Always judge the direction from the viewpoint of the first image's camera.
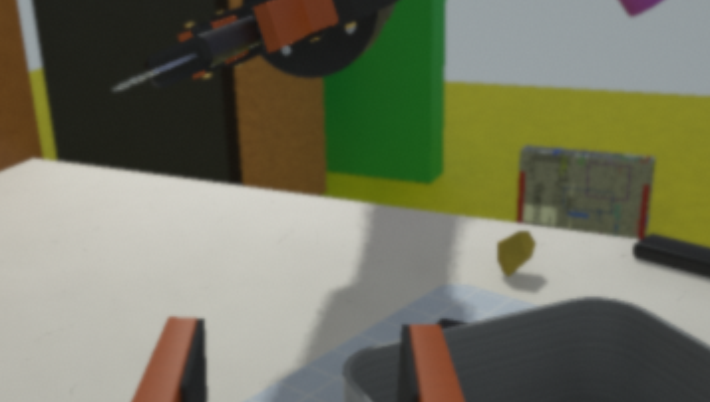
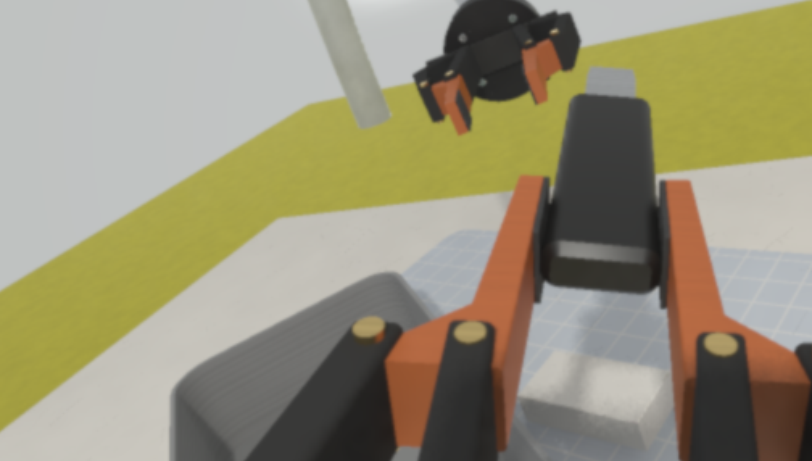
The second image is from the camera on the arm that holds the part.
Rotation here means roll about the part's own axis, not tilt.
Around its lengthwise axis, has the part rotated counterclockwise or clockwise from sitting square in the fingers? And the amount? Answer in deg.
counterclockwise, 3 degrees
